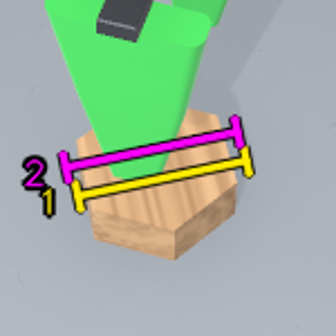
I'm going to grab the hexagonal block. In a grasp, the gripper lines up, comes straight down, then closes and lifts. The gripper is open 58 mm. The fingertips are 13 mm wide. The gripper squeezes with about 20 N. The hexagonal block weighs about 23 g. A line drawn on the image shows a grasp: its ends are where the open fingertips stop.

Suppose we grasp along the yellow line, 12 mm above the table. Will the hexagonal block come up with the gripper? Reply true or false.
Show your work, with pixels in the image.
Open fingertips: [77, 196] and [246, 160]
Way in: clear.
The fingers overlap it by 7 mm from their tips.
Width at the pads: 48 mm
Once gripped, the pads press on it head-on.
Weight: about 23 g
Center of mass: [156, 177], 2 mm horizontally from the middle of where it's gripped
The pads can hold that.
Answer: true
